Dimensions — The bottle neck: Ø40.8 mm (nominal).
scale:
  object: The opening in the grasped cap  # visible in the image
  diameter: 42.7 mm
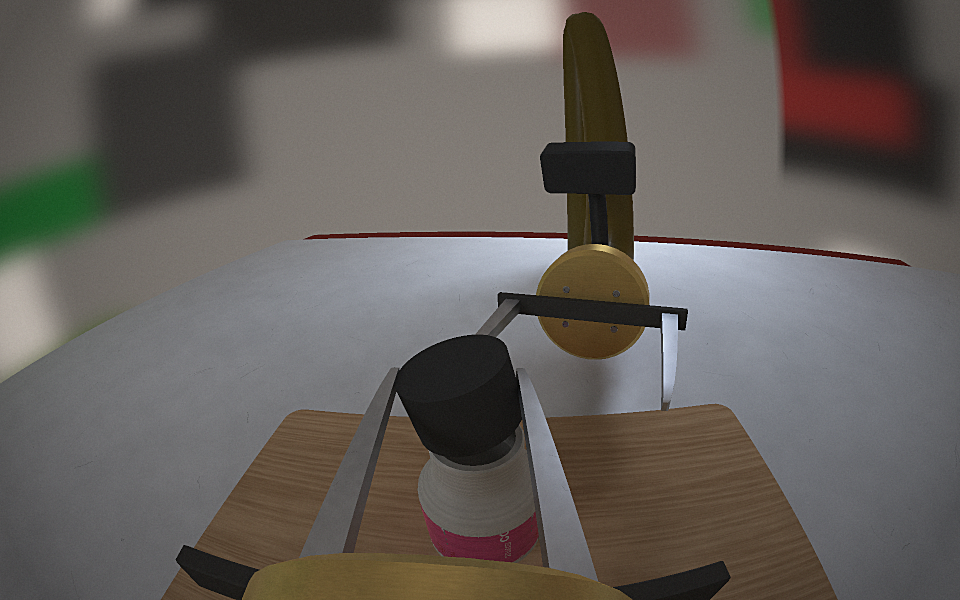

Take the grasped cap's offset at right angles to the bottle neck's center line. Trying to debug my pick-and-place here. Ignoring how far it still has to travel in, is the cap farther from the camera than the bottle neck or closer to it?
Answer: Farther
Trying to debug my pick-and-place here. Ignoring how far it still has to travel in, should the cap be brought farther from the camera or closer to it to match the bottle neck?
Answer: Closer
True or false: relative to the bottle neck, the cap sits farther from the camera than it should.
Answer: True
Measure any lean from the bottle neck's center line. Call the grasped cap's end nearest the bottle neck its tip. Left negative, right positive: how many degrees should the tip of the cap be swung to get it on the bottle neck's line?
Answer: -12°
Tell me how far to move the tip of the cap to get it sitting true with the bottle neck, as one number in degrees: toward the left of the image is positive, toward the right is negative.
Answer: 12°
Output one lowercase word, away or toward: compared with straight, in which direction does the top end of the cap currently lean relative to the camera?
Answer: away
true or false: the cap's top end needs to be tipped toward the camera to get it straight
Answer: true
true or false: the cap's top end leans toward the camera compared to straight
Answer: false
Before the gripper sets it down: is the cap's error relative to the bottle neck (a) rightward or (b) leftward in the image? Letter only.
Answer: b
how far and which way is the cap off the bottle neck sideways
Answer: 1.2 mm left
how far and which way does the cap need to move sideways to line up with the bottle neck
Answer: 1.2 mm right
